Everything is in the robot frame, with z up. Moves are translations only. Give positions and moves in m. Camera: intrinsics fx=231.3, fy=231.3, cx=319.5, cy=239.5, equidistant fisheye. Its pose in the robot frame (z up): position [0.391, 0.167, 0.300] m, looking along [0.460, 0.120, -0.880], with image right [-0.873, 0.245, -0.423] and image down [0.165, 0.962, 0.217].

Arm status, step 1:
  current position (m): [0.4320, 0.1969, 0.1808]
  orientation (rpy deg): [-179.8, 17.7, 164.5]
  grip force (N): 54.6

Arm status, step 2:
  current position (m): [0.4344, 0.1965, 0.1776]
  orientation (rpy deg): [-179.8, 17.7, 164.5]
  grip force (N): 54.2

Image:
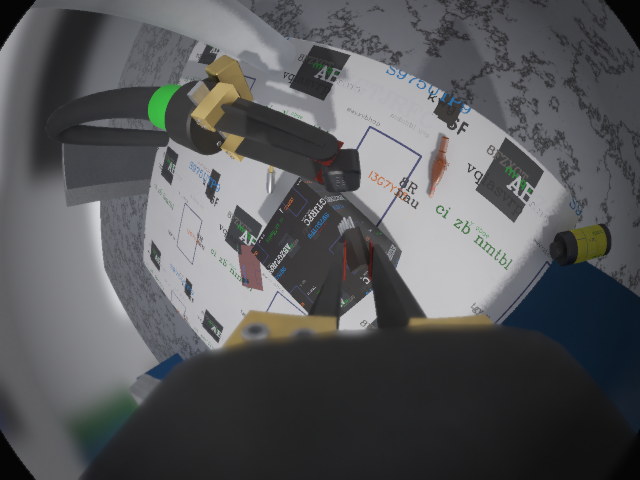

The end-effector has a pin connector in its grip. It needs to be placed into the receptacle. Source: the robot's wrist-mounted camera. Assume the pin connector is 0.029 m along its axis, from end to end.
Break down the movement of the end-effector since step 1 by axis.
[0.0024, -0.0004, -0.0032]
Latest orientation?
[-179.8, 17.7, 164.5]
